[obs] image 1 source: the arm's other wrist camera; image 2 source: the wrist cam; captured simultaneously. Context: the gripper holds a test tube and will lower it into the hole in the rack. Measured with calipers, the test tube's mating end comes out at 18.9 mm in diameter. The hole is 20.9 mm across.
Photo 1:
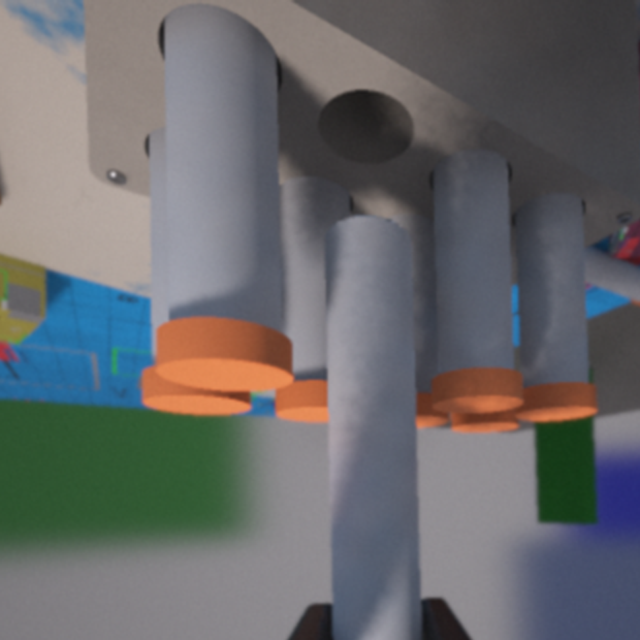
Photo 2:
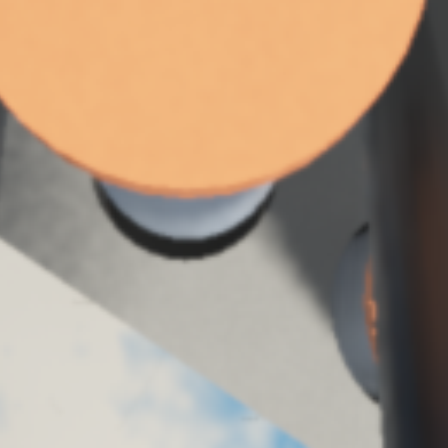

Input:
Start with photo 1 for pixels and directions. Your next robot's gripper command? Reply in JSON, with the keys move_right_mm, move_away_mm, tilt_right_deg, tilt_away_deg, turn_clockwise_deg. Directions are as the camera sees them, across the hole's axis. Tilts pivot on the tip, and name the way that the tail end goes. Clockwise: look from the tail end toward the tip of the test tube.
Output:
{"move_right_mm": 0.3, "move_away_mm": -0.2, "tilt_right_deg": 0, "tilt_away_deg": 0, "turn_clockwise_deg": 0}
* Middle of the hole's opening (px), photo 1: (366, 130)
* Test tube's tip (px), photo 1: (368, 238)
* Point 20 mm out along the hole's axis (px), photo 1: (369, 220)
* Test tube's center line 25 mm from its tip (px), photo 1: (371, 351)
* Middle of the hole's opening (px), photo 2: (185, 152)
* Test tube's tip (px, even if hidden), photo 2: (187, 130)
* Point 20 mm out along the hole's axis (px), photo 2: (184, 135)
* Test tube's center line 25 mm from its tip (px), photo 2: (187, 102)
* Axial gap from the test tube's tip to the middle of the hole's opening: 0.024 m
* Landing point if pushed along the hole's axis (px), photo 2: (187, 150)
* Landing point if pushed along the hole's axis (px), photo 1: (365, 131)
